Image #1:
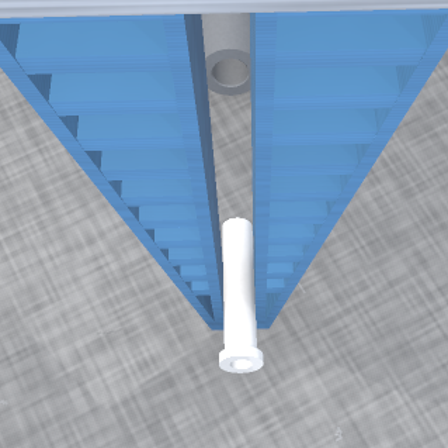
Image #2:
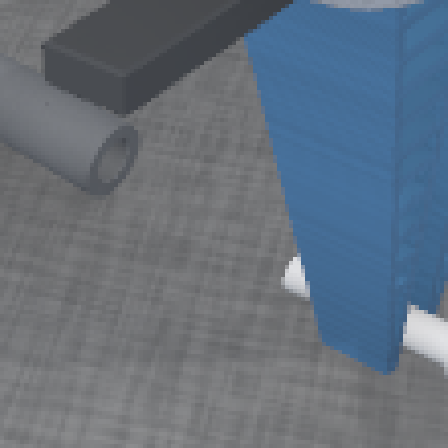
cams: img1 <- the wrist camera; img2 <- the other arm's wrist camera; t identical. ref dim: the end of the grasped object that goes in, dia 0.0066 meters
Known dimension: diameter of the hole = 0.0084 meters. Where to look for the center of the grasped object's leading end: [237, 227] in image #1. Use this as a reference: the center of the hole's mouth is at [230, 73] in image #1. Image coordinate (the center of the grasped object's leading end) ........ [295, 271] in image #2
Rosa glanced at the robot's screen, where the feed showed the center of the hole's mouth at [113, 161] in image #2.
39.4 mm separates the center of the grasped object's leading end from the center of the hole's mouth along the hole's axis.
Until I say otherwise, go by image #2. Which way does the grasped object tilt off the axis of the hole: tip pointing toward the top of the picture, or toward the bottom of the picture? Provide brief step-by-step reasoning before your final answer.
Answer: Tip at [295, 271]
20 mm back along its center line: [399, 321]
If it were straight, that would be at [398, 332]
The difference has a component of 9.4 px toward the top of the picture
At about 6.28 px/mm, that's 9.4 / 6.28 = 1.5 mm
Its back end leans asin(1.5 / 20) = 4° that way, so its tip points toward the bottom of the picture
=> Down
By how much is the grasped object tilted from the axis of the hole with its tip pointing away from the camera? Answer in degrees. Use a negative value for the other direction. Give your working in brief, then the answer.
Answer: Tip at [295, 271]
20 mm back along its center line: [399, 321]
If it were straight, that would be at [398, 332]
The difference has a component of 3.3 px nearer to the camera
At about 1.87 px/mm, that's 3.3 / 1.87 = 1.8 mm
Its back end leans asin(1.8 / 20) = 5° that way, so its tip points further from the camera
=> 5
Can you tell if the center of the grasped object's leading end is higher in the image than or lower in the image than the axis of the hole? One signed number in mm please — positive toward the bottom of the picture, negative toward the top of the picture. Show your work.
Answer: Tip at [295, 271], hole at [113, 161]
Gap along the axis ≈ 39.4 mm
Pushed straight in, it lands at [114, 166]
Its miss has a component of 3.8 px toward the bottom of the picture
Scale that way ≈ 5.57 px/mm
Offset = 3.8 / 5.57 = 0.7 mm
=> 0.7
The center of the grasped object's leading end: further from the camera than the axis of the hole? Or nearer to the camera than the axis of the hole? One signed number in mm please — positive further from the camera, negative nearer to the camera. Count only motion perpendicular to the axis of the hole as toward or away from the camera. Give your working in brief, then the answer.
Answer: Image #2: tip at [295, 271], hole at [113, 161]
Image #1: tip at [237, 227], hole at [230, 73]
Let g be the gap along the axis, d the offset away from image #2's camera, and s the offset downward in image #2
s ≈ 0.7 mm
In image #2 it looks 35.2 mm out along the axis: 0.88 g + 0.47 d = 35.2
In image #1 it looks 0.2 mm across the axis (right is positive): 0.7 d - 0.72 s = 0.2
Solving: g = 39.5 mm, d = 1.0 mm
=> 1.0
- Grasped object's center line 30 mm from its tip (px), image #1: [240, 351]
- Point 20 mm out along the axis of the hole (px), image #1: [233, 147]
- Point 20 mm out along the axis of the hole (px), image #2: [202, 213]
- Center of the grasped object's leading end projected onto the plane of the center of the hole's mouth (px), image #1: [231, 77]
